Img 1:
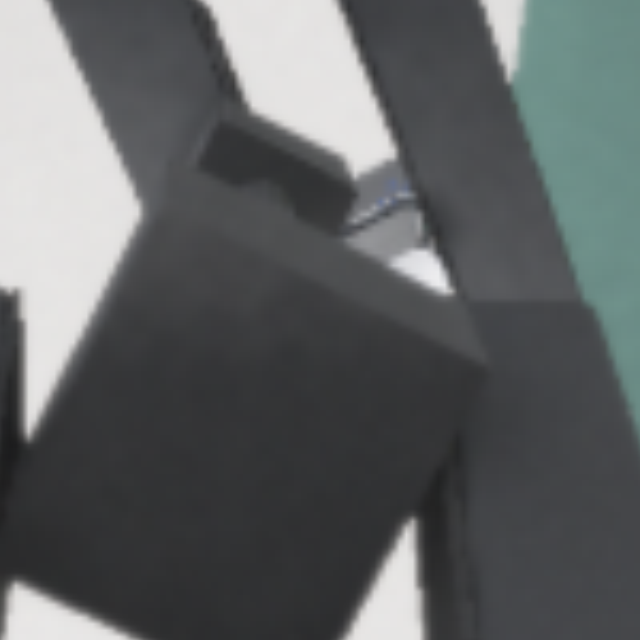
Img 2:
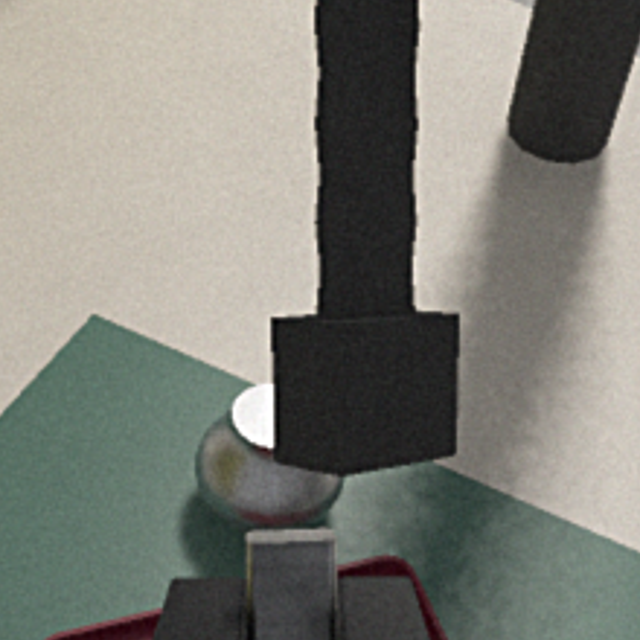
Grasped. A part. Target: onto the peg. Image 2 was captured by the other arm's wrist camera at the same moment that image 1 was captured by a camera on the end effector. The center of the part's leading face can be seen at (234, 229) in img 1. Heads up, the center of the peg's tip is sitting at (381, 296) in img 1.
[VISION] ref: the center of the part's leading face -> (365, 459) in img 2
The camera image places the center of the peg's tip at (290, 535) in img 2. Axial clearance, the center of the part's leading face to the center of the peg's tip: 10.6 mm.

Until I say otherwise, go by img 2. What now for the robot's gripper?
Tilt the part's tail end 6° toward the camera, pivoting on its leading end. Roll it 35° clockwise, as seen from its tail end. Move the part 7 mm left and 8 mm away from the camera. Then slide it straight on.
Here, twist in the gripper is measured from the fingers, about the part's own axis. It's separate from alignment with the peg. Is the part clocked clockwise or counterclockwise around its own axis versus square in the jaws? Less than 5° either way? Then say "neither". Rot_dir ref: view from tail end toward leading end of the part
Clockwise
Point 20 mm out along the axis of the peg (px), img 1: (384, 324)
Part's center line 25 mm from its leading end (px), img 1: (234, 298)
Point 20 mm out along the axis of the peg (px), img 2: (288, 341)
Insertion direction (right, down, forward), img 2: [0.01, 0.93, 0.37]
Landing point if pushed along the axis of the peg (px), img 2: (364, 565)
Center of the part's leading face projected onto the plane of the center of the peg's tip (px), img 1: (241, 219)
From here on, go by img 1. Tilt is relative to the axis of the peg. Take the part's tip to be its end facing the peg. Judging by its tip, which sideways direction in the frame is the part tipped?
Left
